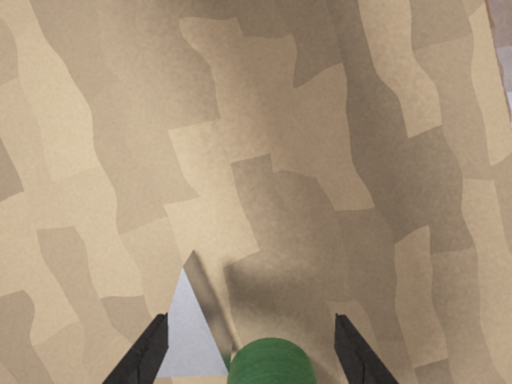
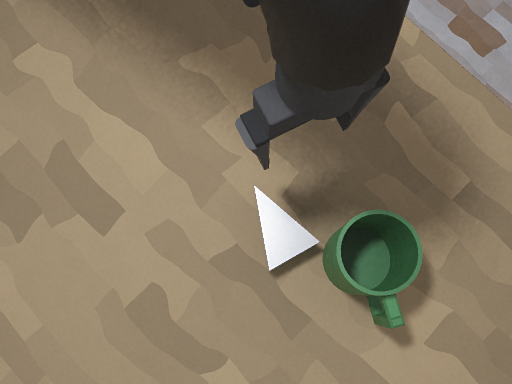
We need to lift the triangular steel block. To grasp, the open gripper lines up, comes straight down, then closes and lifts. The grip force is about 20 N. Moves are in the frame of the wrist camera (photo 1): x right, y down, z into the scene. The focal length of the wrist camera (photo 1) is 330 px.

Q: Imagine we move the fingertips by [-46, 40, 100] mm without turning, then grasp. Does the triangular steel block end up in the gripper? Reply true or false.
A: true
